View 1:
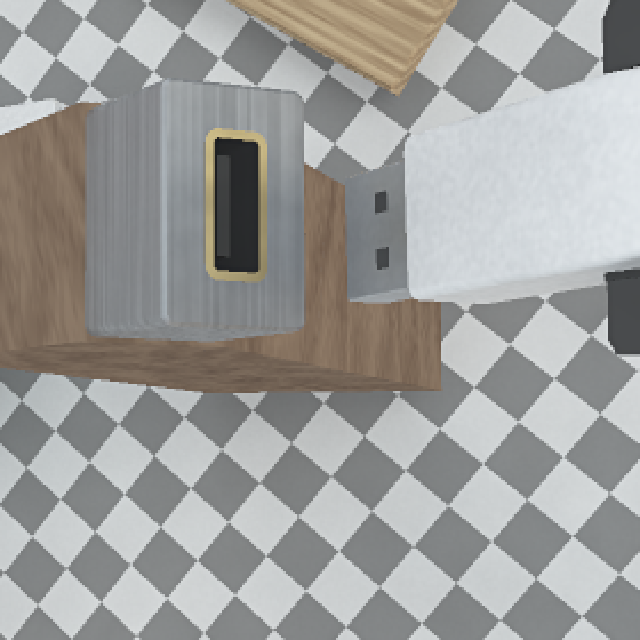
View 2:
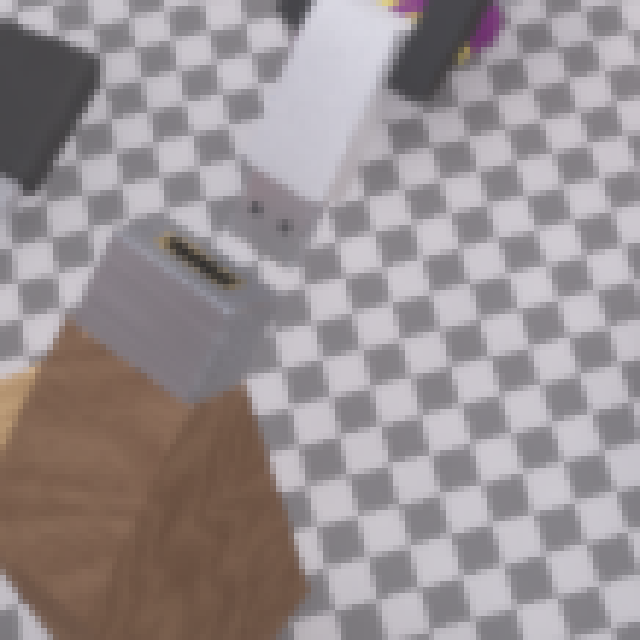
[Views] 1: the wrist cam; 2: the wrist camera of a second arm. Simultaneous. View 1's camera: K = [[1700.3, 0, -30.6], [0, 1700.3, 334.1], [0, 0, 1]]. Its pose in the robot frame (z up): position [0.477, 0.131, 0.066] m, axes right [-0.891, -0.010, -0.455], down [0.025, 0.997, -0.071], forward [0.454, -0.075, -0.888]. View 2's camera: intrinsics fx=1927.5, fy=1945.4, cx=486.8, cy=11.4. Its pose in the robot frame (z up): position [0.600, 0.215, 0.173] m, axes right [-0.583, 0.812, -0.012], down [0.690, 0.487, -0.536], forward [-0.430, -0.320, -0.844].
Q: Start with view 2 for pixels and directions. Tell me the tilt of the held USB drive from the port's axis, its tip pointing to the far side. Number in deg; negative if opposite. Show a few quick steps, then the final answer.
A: If it were straight, the held USB drive would be seen about 69° from end-on
It's seen about 70° from end-on
Its back end leans 70 - 69 = 1° to the far side, so its tip points to the near side
=> -1
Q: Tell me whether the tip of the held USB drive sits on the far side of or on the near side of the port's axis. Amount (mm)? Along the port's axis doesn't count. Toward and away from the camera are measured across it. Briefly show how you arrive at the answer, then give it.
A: View 2: tip at (263, 248), port at (199, 262)
View 1: tip at (364, 240), port at (236, 205)
Let g be the gap along the axis, d the offset away from view 2's camera, and s the offset to the right in view 2
s ≈ 7.7 mm
In view 2 it looks 5.8 mm out along the axis: 0.93 g + 0.38 d - 0.01 s = 5.8
In view 1 it looks 11.0 mm out along the axis: 0.55 g + 0.83 d + 0.1 s = 11.0
Solving: g = 1.8 mm, d = 11.2 mm
=> 11.2 mm to the far side
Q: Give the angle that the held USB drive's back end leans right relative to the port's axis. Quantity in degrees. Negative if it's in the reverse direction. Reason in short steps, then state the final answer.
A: Tip at (263, 248)
30 mm back along its center line: (341, 74)
If it were straight, that would be at (346, 78)
The difference has a component of 5.8 px left
At about 6.67 px/mm, that's 5.8 / 6.67 = 0.9 mm
Its back end leans asin(0.9 / 30) = 2° that way, so its tip points right
=> -2
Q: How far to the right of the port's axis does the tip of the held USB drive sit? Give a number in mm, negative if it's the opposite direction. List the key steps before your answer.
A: Tip at (263, 248), port at (199, 262)
Gap along the axis ≈ 1.8 mm
Pushed straight in, it lands at (258, 259)
Its miss has a component of 51.1 px right
Scale that way ≈ 6.66 px/mm
Offset = 51.1 / 6.66 = 7.7 mm
=> 7.7
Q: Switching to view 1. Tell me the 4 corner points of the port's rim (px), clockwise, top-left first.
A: (213, 137), (259, 141), (259, 273), (213, 270)
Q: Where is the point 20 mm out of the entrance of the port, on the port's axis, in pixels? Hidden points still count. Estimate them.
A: (366, 173)
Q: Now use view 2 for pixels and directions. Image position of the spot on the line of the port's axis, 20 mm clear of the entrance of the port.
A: (256, 144)
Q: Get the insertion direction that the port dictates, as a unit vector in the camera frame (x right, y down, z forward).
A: [-0.44, 0.87, 0.21]
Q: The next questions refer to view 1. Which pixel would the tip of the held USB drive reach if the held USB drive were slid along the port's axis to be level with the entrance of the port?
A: (352, 243)
